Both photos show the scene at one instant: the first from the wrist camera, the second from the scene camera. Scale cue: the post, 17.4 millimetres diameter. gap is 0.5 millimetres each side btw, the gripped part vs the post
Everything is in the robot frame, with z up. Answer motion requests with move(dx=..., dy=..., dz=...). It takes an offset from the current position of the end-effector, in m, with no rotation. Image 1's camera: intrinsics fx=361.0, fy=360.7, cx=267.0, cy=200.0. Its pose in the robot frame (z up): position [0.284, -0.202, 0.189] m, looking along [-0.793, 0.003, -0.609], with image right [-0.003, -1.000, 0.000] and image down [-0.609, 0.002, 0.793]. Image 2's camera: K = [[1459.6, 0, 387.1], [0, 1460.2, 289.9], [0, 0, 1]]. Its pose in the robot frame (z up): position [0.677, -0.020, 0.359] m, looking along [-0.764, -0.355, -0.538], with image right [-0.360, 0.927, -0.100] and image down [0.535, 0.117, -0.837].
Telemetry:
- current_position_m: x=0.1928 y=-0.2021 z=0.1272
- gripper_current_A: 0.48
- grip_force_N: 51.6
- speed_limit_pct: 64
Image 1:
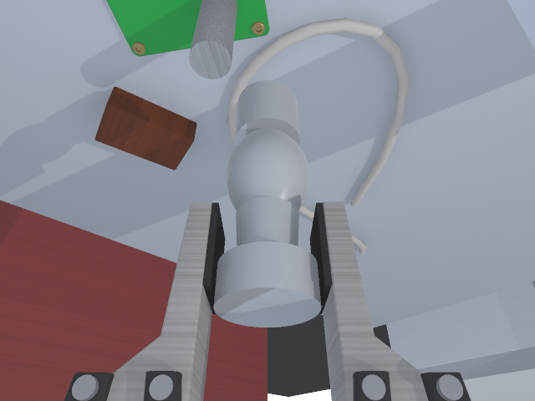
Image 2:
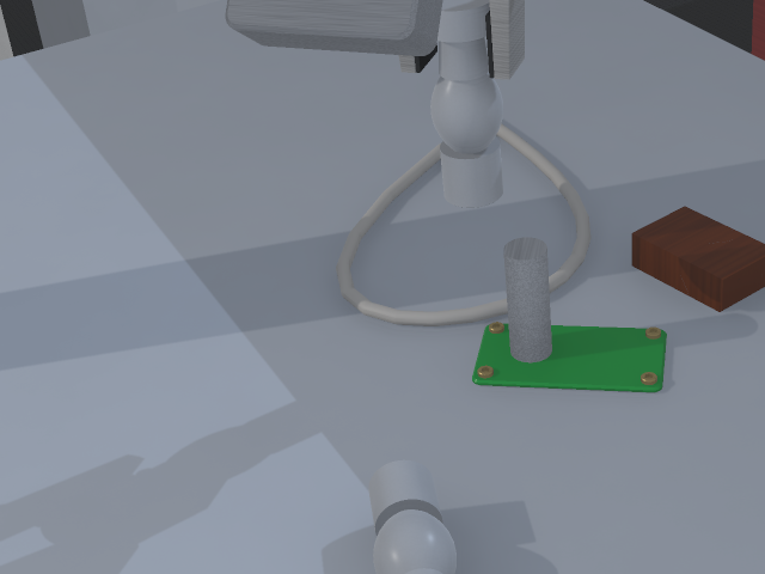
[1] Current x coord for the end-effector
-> 0.1928
